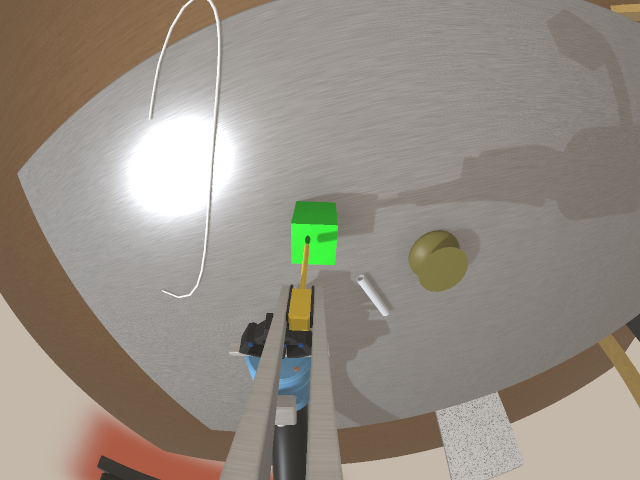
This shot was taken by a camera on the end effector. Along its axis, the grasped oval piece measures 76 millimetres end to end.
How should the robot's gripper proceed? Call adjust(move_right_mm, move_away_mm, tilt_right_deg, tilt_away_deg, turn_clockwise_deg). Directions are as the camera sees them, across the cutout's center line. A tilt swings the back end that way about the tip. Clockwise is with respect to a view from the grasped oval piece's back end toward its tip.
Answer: adjust(0.1, -0.1, 0, 0, 0)
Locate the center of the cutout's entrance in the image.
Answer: x=307, y=240
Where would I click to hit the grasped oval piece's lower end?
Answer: x=306, y=247
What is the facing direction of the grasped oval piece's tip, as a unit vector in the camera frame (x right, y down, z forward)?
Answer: [0.01, -0.49, 0.87]
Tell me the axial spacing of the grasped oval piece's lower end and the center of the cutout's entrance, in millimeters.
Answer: 11.1
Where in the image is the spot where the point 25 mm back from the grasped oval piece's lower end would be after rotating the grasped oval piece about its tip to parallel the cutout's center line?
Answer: x=304, y=267
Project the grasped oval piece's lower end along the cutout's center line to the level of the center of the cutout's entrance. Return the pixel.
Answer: x=307, y=240
